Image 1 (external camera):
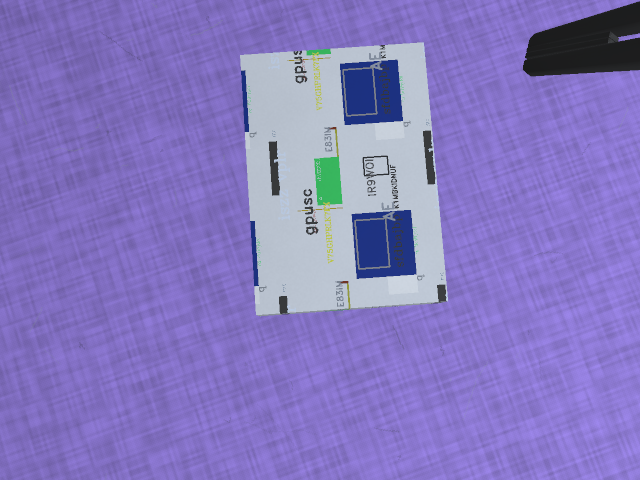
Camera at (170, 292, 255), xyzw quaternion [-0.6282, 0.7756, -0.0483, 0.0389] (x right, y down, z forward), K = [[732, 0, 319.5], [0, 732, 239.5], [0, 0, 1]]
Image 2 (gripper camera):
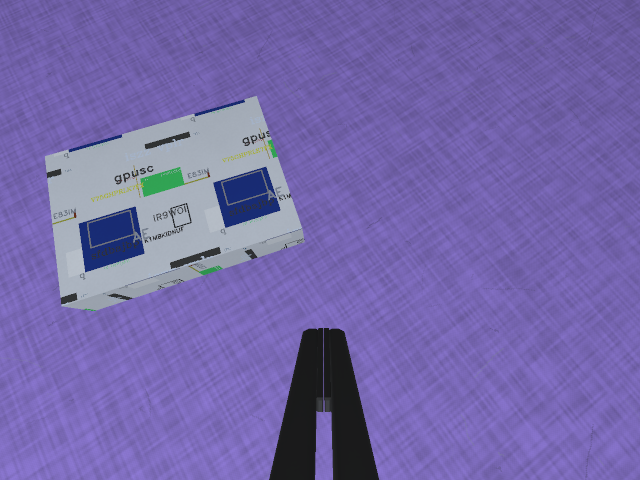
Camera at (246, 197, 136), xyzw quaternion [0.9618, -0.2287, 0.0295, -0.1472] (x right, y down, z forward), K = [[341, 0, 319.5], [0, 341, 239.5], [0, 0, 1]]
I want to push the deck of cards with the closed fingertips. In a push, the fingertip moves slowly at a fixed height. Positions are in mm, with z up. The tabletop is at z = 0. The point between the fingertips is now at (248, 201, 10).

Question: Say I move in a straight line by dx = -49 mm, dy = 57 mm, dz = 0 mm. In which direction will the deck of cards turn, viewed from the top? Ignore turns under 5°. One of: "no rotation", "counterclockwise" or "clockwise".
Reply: clockwise
